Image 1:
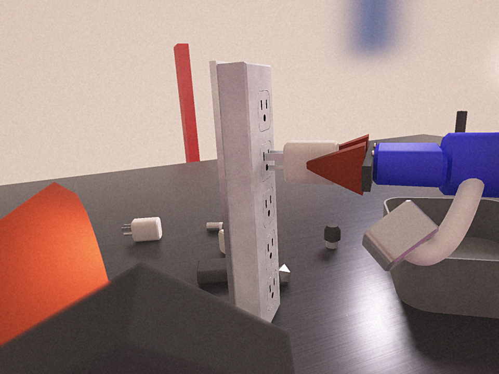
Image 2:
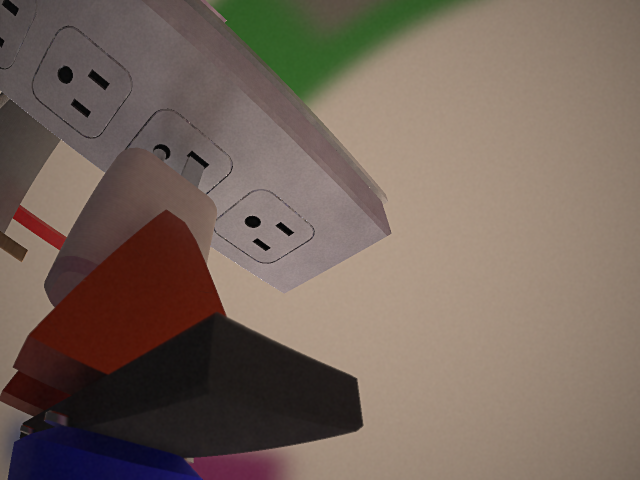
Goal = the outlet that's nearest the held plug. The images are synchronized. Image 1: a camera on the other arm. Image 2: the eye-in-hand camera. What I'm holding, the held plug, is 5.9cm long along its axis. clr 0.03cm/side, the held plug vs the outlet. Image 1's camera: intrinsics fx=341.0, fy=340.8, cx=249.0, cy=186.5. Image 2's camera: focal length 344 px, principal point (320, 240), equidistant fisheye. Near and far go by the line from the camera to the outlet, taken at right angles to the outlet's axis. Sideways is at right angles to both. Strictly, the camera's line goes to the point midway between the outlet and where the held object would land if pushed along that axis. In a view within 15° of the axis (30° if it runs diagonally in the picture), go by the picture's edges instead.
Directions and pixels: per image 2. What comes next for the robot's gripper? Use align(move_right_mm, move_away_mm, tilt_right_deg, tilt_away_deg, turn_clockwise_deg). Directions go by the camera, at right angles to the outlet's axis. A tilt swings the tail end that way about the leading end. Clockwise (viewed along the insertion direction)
align(0.3, -0.1, 0, 0, 0)
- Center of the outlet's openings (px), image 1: (266, 160)
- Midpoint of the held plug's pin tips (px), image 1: (268, 161)
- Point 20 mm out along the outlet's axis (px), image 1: (288, 161)
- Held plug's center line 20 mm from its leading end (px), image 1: (290, 161)
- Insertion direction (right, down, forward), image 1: [-0.93, -0.05, 0.37]
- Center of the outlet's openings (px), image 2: (175, 162)
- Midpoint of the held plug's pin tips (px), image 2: (173, 164)
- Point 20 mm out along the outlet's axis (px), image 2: (158, 200)
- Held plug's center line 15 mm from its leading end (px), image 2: (160, 192)
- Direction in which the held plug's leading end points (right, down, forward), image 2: [-0.07, -0.71, 0.70]
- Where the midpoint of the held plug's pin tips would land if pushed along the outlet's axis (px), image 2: (174, 162)
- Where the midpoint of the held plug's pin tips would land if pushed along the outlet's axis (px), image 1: (266, 161)

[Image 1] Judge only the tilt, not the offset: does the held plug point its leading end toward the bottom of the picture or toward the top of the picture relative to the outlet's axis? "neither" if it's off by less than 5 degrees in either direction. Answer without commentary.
neither
